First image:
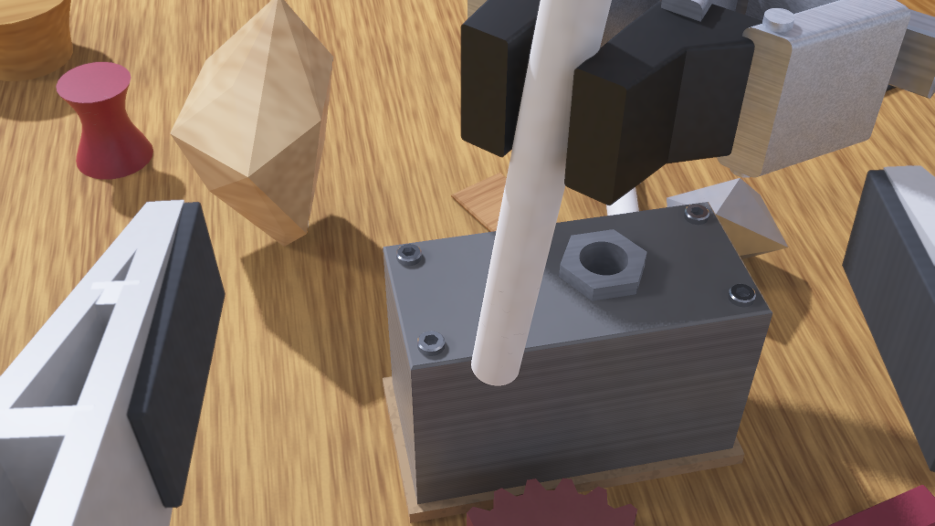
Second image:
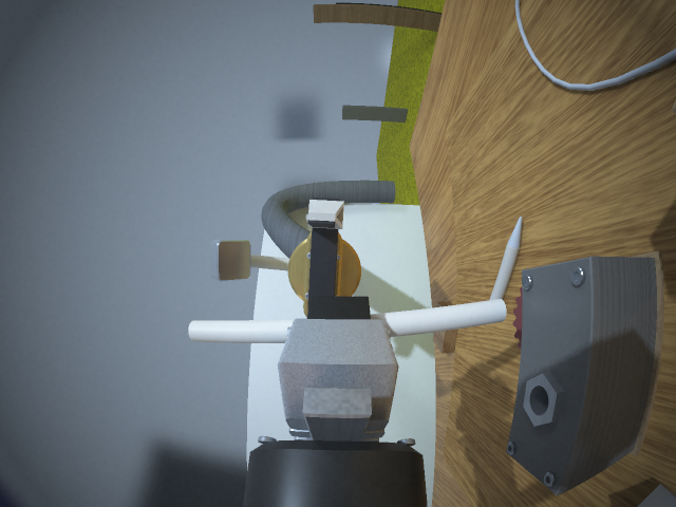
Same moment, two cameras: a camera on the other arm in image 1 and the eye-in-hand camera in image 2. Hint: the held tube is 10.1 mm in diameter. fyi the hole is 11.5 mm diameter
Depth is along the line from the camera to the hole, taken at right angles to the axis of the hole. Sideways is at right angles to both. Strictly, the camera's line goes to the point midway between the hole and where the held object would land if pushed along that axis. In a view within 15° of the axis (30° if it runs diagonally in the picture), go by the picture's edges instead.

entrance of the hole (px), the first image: [603, 258]
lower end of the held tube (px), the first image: [495, 365]
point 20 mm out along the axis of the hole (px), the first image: [612, 192]
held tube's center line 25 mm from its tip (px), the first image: [512, 287]
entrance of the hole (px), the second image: [538, 400]
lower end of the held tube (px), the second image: [501, 310]
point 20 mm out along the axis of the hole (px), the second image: [494, 411]
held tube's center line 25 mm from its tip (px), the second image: [448, 318]
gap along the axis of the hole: 1.8 mm
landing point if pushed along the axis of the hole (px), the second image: [504, 309]
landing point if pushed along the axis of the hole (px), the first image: [495, 371]

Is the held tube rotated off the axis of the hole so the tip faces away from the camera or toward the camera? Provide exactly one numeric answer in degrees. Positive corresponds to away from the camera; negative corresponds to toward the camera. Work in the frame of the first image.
3

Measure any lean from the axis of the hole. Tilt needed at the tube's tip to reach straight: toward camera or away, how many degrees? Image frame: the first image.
Toward, 3°

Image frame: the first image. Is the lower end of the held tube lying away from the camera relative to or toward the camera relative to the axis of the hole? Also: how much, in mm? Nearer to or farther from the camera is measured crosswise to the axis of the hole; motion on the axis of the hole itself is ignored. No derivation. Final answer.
toward, 37.5 mm

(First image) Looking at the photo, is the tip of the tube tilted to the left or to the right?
To the left.

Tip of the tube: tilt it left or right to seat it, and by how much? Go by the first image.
Right by 7°

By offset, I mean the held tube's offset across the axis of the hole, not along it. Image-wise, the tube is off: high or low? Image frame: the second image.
High

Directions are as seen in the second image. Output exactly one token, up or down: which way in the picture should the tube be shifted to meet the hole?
down
